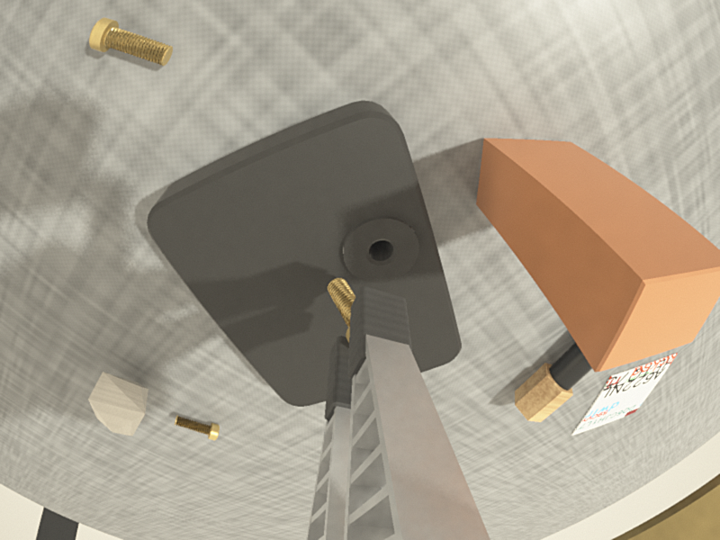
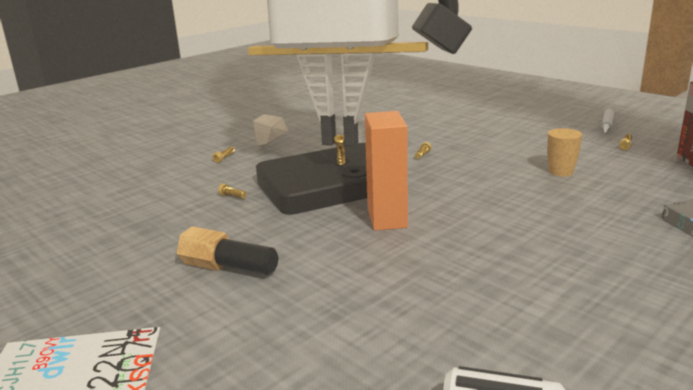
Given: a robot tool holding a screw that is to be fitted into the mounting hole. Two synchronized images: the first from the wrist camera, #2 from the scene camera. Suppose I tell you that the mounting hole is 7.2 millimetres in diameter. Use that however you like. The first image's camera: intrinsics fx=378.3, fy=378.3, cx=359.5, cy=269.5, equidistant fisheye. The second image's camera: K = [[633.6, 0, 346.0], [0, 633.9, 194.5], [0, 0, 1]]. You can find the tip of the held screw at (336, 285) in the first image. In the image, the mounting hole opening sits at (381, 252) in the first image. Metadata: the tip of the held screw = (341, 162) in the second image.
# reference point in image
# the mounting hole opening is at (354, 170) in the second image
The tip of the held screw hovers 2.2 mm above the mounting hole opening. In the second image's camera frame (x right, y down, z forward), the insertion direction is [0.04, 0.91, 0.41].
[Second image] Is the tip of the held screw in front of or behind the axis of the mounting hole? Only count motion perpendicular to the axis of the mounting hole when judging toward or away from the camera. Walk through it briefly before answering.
The second image: tip at (341, 162), mounting hole at (354, 170)
The first image: tip at (336, 285), mounting hole at (381, 252)
Let g be the gap along the axis, d the offset away from the second image's camera, and s the offset to the right in the second image
s ≈ -9.9 mm
In the second image it looks 6.8 mm out along the axis: 0.93 g + 0.38 d = 6.8
In the first image it looks -15.2 mm across the axis (right is positive): -0.95 d + 0.31 s = -15.2
Solving: g = 2.1 mm, d = 12.8 mm
Answer: behind
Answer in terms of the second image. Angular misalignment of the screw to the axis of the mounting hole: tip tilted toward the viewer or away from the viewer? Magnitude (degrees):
17° away
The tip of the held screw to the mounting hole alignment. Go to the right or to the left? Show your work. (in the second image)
Tip at (341, 162), mounting hole at (354, 170)
Gap along the axis ≈ 2.2 mm
Pushed straight in, it lands at (341, 165)
Its miss has a component of 12.9 px to the left
Scale that way ≈ 1.29 px/mm
Offset = 12.9 / 1.29 = 10.0 mm
Answer: right
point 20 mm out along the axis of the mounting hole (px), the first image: (394, 297)
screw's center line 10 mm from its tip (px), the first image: (349, 307)
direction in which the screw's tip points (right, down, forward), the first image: [-0.39, -0.56, 0.73]
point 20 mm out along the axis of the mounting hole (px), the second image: (353, 145)
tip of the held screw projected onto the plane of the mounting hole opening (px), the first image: (336, 281)
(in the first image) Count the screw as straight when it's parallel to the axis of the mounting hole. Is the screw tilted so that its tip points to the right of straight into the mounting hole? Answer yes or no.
no
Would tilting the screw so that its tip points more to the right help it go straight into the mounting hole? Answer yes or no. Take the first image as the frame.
yes
